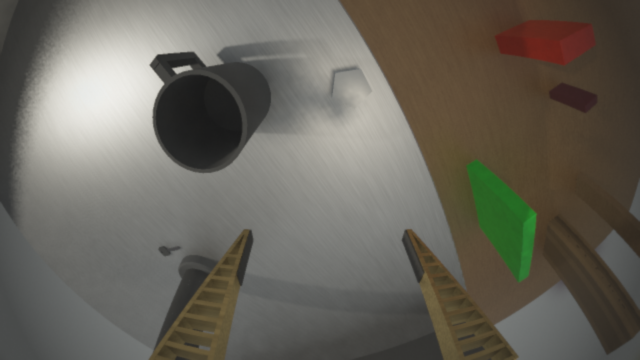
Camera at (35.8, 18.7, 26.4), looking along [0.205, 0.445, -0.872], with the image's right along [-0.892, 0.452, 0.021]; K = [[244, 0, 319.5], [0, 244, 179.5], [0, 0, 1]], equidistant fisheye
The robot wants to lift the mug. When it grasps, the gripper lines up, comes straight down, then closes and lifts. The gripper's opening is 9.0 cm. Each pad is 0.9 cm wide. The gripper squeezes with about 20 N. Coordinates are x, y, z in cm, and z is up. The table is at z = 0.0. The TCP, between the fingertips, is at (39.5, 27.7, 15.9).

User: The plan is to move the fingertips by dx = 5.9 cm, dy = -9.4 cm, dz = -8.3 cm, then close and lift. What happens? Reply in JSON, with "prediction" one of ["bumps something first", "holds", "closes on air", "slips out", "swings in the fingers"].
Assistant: {"prediction": "holds"}
